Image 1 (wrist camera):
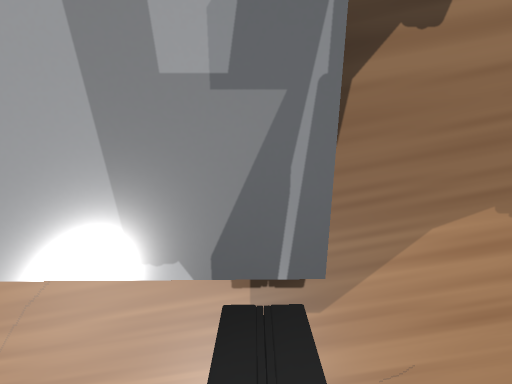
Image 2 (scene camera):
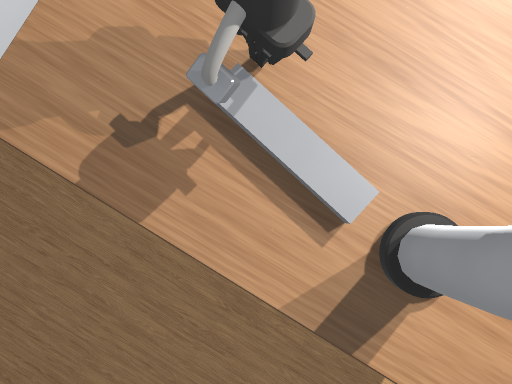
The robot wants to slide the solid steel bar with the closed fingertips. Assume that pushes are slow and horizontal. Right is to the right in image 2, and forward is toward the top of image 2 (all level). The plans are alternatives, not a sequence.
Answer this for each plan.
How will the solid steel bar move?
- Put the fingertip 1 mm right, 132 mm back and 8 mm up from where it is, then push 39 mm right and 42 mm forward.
It slides along with almost no turn.
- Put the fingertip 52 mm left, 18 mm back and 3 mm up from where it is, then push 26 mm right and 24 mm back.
It slides along with almost no turn.
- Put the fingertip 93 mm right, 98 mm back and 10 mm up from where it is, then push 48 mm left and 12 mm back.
It slides, and turns clockwise by about 15° (seen from above).
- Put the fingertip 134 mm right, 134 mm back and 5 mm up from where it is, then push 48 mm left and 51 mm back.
It slides, and turns clockwise by about 25° (seen from above).
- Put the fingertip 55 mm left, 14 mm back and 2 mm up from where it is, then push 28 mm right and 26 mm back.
It slides along with almost no turn.
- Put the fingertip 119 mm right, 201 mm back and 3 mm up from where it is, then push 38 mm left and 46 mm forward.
It slides along with almost no turn.
